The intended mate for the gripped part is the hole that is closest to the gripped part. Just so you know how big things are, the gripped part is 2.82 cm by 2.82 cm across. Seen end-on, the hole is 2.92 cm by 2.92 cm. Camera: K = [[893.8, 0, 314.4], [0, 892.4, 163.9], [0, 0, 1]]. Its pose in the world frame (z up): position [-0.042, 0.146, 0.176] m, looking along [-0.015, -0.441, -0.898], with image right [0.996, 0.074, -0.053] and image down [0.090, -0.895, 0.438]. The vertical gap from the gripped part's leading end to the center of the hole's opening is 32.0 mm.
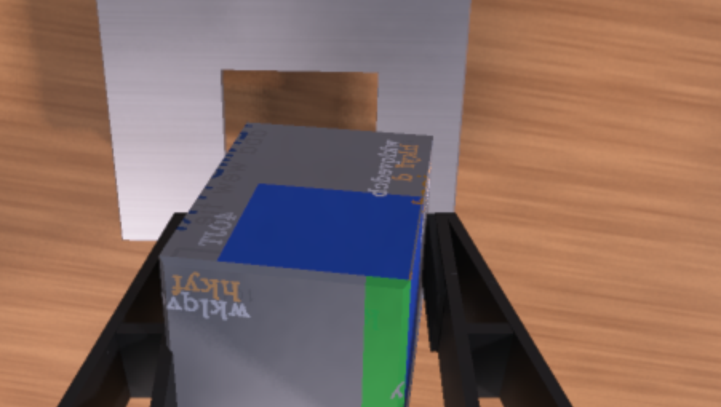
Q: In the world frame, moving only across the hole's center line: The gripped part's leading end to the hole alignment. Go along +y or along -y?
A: -y

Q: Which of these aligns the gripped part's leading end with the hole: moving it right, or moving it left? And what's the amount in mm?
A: left, 7.9 mm

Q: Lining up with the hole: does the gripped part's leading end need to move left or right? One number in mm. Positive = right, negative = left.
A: -7.9

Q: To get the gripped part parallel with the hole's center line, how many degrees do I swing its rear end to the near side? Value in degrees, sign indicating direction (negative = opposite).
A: -0.2

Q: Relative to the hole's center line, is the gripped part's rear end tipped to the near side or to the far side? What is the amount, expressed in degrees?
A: near side, 0.2°

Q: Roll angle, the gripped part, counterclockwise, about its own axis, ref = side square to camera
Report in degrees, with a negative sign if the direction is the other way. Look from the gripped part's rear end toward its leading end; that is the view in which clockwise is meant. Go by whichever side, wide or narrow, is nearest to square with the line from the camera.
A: 15.7

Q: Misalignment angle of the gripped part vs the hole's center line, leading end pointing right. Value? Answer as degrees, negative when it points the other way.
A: 7.3

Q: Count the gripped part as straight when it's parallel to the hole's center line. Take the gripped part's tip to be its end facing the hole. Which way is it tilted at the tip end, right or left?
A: right

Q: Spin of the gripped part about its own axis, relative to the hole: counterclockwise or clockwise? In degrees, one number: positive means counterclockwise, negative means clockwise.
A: 0.0

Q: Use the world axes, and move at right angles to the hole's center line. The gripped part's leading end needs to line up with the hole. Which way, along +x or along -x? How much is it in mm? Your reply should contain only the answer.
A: -x, 8.0 mm

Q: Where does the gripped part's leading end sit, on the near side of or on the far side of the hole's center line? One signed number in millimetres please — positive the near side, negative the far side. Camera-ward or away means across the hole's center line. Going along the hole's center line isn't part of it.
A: 4.1

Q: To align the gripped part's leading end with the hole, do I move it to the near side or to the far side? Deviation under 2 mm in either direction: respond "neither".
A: far side

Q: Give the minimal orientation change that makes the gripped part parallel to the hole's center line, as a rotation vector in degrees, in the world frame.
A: [0, 7, 0]

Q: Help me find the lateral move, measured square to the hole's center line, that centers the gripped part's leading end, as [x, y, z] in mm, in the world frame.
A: [-8.0, -3.9, 0.0]
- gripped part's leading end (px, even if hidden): [338, 209]
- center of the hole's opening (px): [299, 143]
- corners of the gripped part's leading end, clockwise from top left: [253, 125], [428, 138], [419, 290], [257, 274]
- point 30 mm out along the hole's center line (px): [286, 220]
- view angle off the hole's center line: 24.9°
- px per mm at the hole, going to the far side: 4.7
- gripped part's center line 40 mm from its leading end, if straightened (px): [328, 375]
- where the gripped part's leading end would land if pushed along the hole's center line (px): [343, 128]
